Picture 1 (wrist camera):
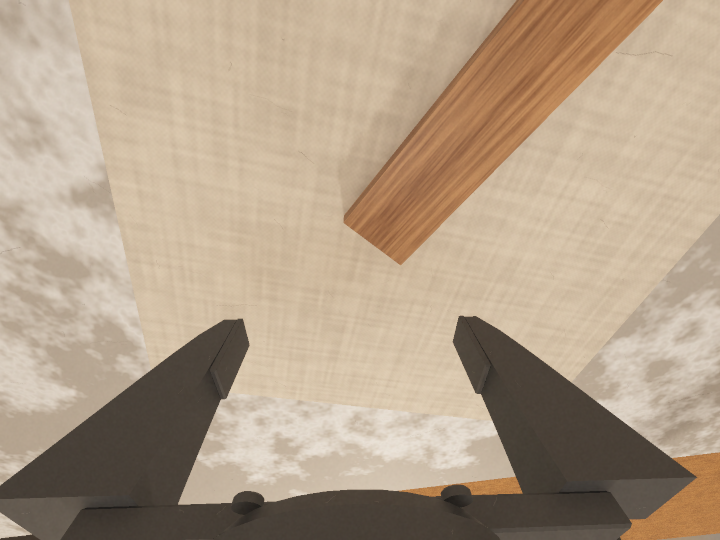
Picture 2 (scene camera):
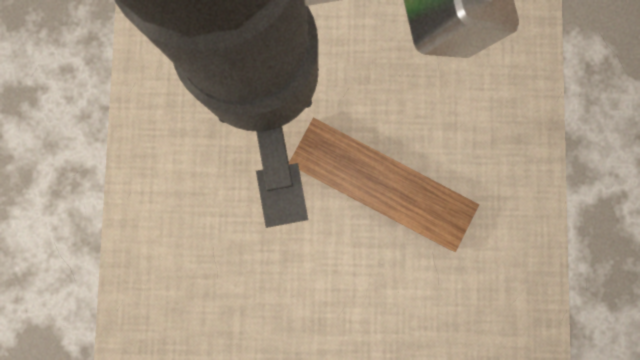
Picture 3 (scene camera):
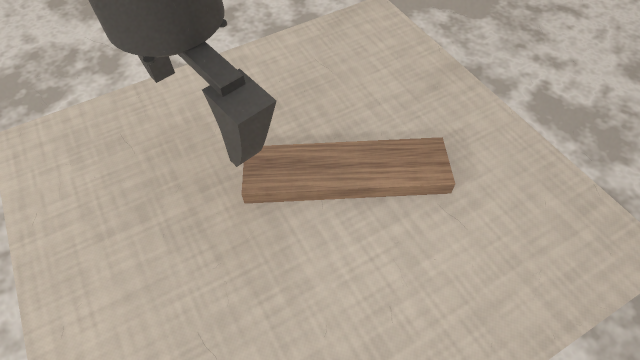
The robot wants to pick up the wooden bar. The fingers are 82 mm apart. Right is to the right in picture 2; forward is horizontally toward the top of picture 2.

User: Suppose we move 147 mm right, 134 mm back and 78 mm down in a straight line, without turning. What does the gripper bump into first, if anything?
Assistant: The wooden bar
